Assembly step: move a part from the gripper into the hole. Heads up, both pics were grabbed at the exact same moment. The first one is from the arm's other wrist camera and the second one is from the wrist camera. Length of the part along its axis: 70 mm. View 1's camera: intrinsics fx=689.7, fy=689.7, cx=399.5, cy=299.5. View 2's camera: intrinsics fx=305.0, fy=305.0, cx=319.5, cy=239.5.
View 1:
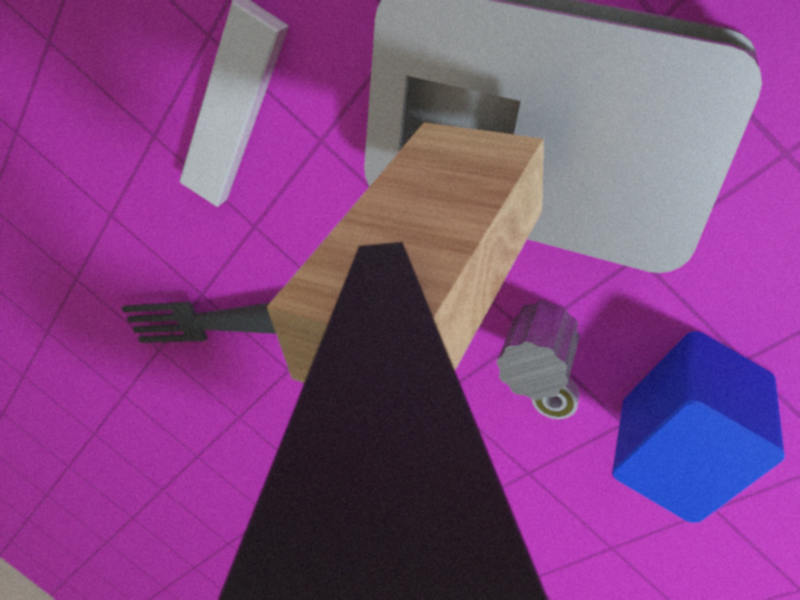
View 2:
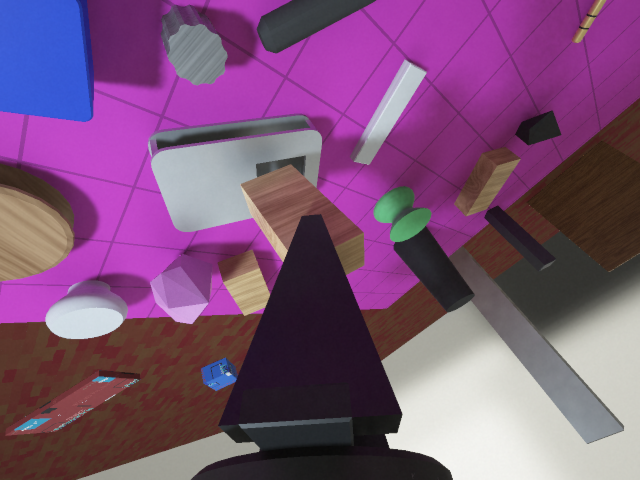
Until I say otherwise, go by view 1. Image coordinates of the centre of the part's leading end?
[483, 167]
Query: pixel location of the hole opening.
[456, 126]
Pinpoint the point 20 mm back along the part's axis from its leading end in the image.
[452, 212]
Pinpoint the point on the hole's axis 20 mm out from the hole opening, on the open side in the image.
[433, 153]
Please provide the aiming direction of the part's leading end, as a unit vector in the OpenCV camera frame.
[0.44, -0.65, 0.62]
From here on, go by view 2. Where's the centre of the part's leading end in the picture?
[270, 189]
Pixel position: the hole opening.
[281, 173]
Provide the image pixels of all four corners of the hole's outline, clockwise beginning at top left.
[255, 163], [306, 155], [303, 182], [257, 192]
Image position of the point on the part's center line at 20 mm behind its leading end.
[284, 206]
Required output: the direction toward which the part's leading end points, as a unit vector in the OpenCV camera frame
[-0.49, -0.57, 0.66]
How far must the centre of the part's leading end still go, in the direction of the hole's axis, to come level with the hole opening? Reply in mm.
14.7 mm
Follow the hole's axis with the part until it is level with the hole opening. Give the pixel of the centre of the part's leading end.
[262, 173]
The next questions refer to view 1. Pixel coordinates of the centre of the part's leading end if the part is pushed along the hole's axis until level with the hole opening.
[497, 146]
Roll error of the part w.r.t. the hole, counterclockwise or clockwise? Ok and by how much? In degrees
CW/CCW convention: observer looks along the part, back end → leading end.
Counterclockwise, 9°
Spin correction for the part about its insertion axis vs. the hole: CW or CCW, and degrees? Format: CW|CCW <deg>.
CW 9
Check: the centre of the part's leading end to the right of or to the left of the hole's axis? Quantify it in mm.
Right, 11.6 mm
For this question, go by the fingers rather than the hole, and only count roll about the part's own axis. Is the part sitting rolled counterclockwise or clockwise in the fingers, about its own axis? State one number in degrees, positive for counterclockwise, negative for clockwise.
2
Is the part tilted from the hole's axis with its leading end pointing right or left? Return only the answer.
Right
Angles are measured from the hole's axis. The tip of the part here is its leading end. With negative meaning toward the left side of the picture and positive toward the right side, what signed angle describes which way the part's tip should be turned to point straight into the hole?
-6°
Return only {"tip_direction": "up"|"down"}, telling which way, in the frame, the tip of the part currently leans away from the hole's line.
{"tip_direction": "up"}
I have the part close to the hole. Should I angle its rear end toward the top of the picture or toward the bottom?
Top
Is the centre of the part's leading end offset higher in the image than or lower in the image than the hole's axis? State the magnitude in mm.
Lower, 3.9 mm
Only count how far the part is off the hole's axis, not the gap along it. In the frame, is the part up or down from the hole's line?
It's down from the line in the frame.
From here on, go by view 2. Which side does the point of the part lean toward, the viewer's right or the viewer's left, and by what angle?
The viewer's left, 9°
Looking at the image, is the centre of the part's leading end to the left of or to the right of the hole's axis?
Left
